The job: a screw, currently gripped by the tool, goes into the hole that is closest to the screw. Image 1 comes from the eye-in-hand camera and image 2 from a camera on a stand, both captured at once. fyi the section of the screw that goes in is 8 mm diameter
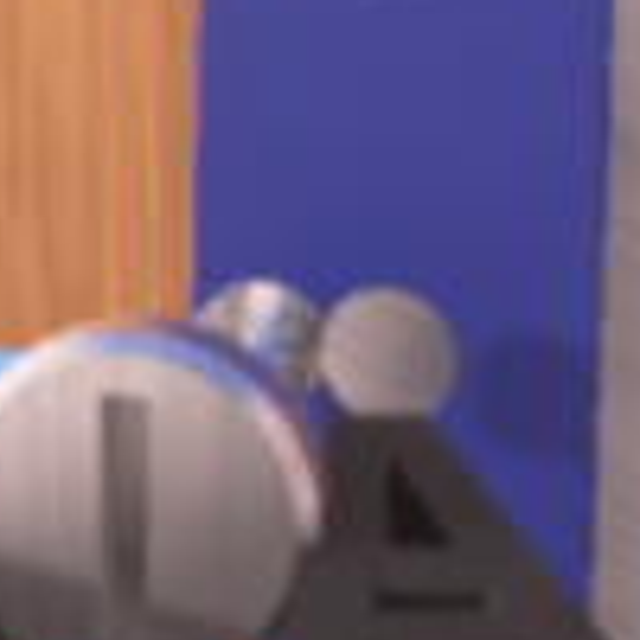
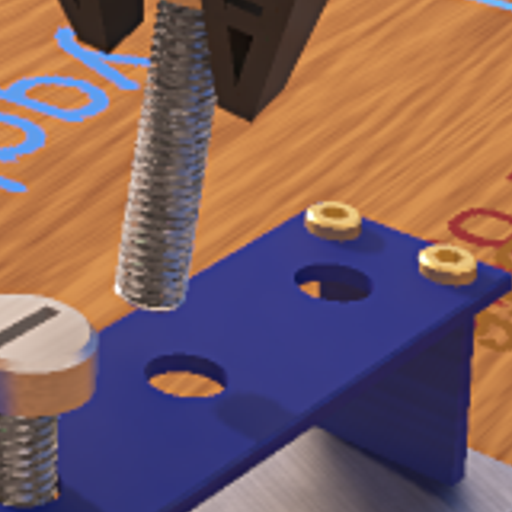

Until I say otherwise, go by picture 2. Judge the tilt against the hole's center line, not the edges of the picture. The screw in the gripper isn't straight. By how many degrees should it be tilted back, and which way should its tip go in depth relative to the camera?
3°, tip toward the camera
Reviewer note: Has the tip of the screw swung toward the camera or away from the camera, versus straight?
The tip has swung 3° away from the camera.
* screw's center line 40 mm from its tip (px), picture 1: [142, 499]
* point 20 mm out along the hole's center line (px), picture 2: [193, 205]
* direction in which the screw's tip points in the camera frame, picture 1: [0.00, 0.04, 1.00]
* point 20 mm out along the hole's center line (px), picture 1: [317, 423]
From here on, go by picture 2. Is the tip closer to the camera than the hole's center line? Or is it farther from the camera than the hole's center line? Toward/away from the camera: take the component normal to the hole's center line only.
farther
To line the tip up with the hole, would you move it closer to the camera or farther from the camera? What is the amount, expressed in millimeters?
closer, 5.0 mm
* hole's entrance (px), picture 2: [186, 375]
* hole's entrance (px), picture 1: [384, 360]
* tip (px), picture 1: [261, 345]
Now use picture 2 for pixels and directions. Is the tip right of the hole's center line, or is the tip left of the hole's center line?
left
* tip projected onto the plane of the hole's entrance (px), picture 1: [285, 328]
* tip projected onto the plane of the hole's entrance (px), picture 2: [147, 348]
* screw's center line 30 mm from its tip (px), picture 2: [187, 50]
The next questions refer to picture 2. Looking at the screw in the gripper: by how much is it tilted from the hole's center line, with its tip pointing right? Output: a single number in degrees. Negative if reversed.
-6
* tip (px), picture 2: [149, 294]
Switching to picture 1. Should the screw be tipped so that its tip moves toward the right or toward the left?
Its tip should move toward the right.
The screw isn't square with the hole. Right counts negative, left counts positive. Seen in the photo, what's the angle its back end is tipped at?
-7°
